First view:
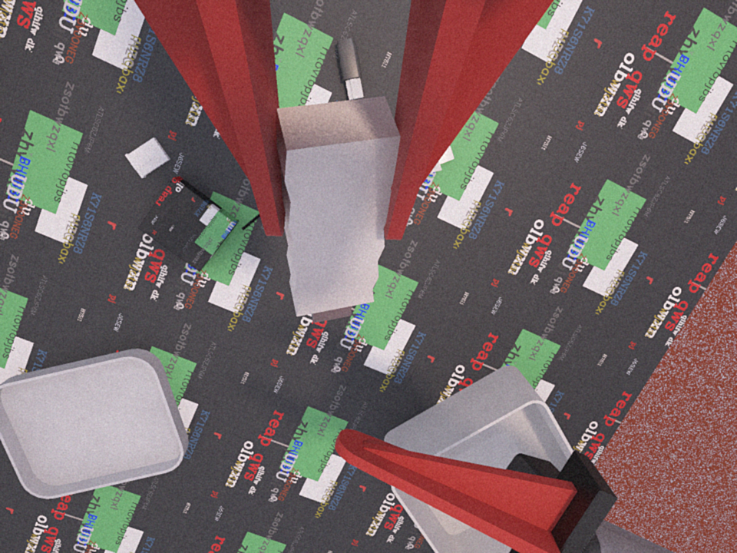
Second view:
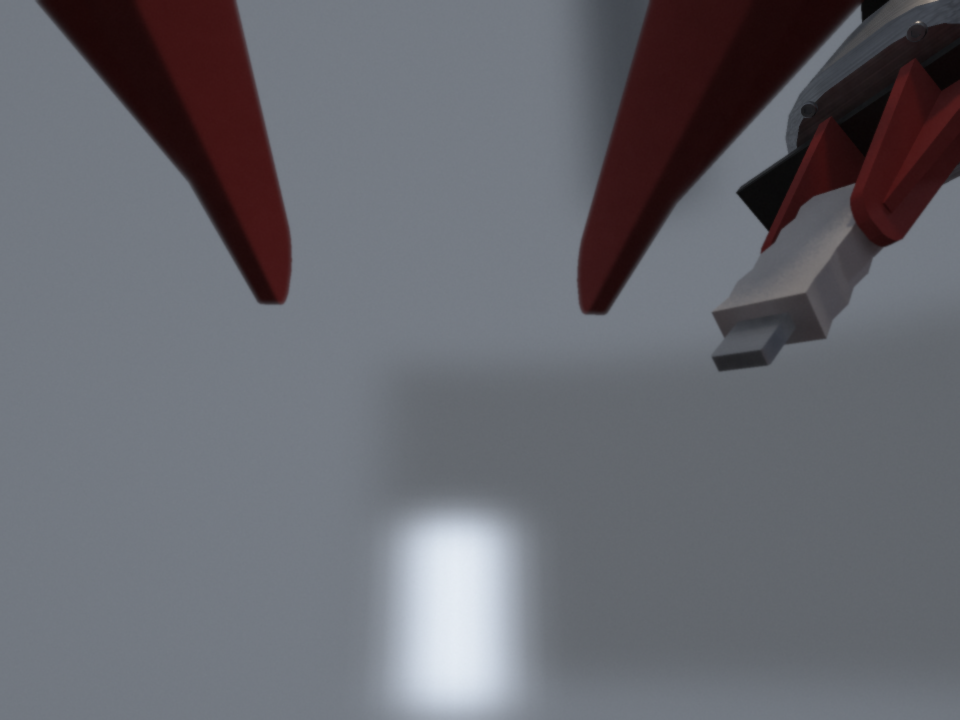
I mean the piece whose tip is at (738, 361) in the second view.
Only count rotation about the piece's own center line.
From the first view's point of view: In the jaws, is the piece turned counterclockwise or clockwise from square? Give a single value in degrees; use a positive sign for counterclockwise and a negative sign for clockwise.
13.8

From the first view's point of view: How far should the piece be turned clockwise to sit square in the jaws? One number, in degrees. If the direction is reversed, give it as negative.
13.8

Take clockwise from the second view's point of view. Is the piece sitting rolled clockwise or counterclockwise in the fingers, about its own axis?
Clockwise

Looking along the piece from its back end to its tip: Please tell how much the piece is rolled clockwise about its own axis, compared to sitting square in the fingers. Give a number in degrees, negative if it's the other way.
-13.8
